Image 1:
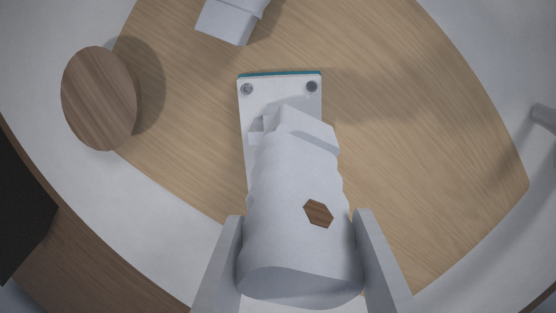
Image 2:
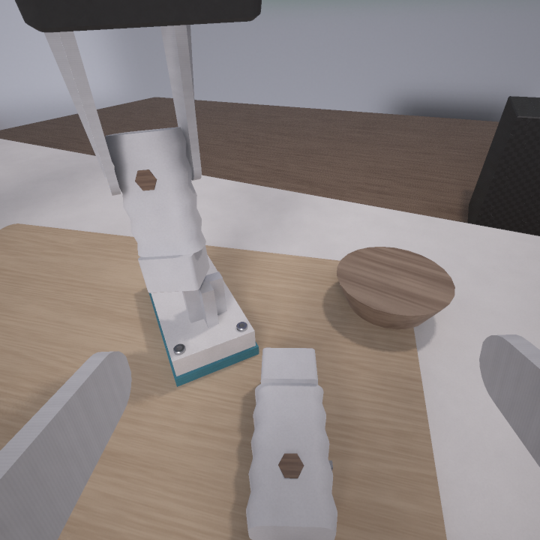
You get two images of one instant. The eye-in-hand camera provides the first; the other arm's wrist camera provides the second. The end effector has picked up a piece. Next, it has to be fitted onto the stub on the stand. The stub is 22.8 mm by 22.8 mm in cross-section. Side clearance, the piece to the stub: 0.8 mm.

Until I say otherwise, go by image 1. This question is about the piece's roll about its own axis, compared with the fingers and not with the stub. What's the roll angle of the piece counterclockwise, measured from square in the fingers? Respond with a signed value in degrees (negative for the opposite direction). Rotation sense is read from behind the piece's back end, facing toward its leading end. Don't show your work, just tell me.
-31
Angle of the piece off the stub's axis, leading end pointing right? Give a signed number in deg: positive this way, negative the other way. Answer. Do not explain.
-1
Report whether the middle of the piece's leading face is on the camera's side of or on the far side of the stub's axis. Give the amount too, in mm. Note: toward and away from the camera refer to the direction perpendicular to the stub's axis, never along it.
2.4 mm to the camera's side
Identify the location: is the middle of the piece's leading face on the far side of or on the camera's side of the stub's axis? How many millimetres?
2.4 mm to the camera's side
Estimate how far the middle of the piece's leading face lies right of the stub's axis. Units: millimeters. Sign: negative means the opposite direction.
11.1
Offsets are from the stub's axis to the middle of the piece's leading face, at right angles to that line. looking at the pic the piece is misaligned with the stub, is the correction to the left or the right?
to the left
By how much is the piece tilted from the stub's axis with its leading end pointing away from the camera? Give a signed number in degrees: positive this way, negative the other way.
-10
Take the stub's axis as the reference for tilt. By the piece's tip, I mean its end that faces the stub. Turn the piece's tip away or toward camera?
away
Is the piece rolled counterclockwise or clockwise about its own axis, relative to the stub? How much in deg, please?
29 deg clockwise
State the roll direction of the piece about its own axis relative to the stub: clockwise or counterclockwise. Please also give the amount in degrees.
29 deg clockwise
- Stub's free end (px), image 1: (271, 137)
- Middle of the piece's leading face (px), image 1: (294, 138)
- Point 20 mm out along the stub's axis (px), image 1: (268, 154)
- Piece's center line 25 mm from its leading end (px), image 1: (296, 171)
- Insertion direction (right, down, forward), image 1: [0.03, -0.42, 0.91]
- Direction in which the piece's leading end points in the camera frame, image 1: [0.03, -0.56, 0.83]
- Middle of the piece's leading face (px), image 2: (180, 279)
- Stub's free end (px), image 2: (201, 280)
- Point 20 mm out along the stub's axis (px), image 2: (196, 250)
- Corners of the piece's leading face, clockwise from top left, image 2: (165, 268), (210, 266), (198, 290), (146, 293)
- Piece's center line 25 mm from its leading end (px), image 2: (169, 235)
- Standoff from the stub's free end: 6.0 mm
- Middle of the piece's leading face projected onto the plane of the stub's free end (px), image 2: (182, 287)
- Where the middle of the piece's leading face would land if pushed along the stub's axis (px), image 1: (294, 134)
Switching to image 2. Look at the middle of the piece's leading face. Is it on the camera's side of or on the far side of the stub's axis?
Camera's side
